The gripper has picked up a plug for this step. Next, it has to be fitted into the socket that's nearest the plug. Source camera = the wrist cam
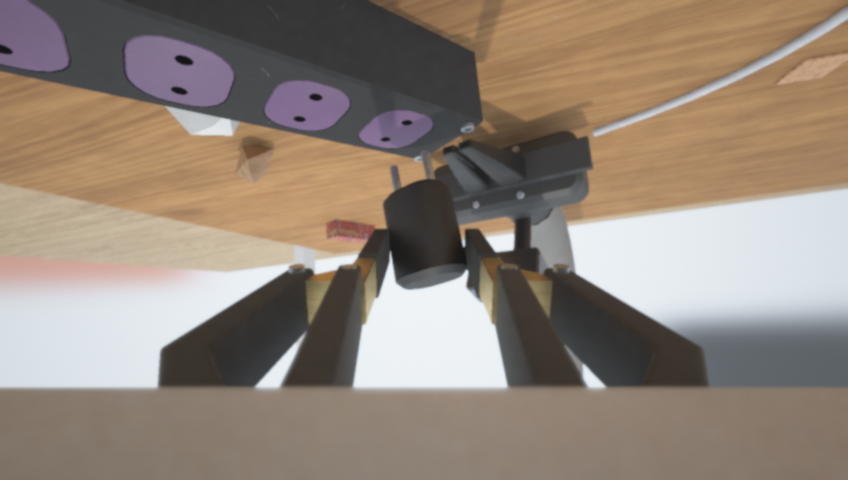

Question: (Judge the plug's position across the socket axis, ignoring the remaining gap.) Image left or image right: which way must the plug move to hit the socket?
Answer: Image left
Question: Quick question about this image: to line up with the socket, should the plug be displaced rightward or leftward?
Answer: It should be displaced leftward.
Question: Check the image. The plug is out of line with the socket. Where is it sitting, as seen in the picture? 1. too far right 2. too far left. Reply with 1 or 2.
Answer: 1
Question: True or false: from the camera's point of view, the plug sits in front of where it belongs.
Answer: False
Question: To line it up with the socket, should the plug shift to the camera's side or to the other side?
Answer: the camera's side
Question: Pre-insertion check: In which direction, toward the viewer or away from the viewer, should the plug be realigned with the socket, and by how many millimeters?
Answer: Toward the viewer, 7.4 mm
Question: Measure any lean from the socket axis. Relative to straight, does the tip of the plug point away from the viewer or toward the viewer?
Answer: away
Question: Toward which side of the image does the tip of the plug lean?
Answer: Left
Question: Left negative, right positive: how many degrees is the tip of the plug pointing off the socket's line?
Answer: -5°
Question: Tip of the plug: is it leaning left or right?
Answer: Left.
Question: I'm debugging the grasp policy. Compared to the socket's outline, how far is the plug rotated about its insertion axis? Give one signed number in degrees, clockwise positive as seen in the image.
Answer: 22°
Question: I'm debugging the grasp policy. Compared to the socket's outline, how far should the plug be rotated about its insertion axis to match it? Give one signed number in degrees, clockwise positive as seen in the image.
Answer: -22°
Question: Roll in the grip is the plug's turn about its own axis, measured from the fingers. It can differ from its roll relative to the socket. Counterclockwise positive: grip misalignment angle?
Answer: +32°
